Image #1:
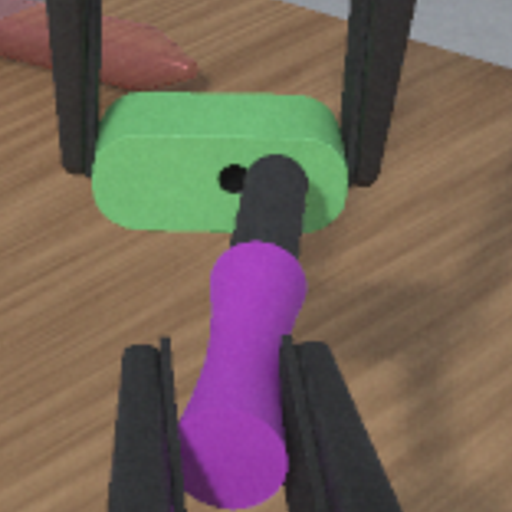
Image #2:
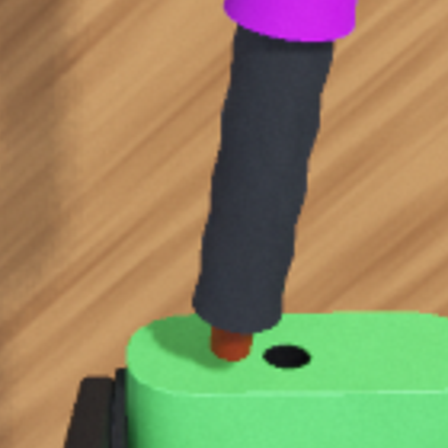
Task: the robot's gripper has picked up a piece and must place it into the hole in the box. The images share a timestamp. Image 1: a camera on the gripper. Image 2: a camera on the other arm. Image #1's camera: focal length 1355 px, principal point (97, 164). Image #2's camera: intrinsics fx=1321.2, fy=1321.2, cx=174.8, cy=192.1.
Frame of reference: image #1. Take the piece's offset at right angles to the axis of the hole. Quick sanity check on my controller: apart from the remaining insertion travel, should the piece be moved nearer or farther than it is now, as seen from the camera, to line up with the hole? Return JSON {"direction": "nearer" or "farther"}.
{"direction": "farther"}
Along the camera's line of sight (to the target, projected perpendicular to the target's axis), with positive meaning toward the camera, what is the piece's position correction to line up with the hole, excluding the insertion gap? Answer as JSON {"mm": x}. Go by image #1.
{"mm": -2.9}
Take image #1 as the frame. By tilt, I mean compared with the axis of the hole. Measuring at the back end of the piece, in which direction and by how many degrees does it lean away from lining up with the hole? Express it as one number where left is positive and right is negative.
+6°
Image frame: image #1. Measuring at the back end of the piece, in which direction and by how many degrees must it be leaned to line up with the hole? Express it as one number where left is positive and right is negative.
-6°
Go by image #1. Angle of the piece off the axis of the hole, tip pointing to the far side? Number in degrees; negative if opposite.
6
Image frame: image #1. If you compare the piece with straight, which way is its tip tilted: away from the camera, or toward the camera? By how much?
Away from the camera, 6 degrees
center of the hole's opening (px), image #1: (234, 179)
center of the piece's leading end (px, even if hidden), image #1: (278, 169)
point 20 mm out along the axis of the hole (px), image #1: (237, 245)
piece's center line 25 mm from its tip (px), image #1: (266, 239)
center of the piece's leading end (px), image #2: (229, 349)
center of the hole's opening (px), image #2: (287, 356)
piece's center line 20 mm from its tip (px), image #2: (258, 188)
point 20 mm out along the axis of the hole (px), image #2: (293, 192)
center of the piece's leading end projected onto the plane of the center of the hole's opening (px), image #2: (229, 374)
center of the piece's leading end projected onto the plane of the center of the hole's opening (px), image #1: (277, 160)
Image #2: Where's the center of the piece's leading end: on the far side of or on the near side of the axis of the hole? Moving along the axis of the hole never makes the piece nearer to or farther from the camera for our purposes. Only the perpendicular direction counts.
near side
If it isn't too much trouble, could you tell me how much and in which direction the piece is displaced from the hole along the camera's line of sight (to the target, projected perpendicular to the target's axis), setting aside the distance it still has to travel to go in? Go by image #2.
4.2 mm toward the camera
